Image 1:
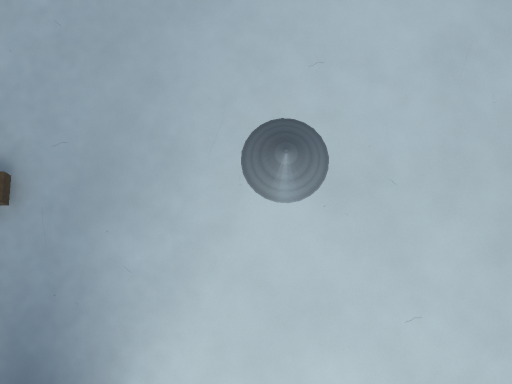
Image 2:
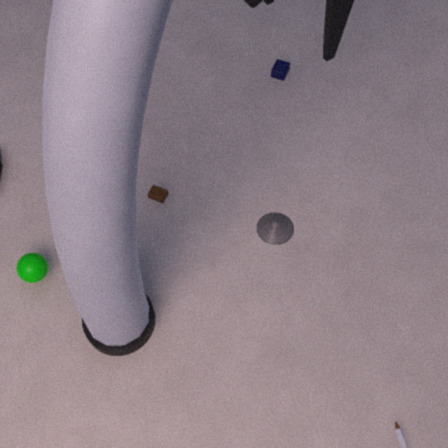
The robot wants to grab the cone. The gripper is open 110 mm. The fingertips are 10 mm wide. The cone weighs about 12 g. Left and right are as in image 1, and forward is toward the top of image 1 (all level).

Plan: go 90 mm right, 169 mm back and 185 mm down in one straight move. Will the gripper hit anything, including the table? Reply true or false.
false
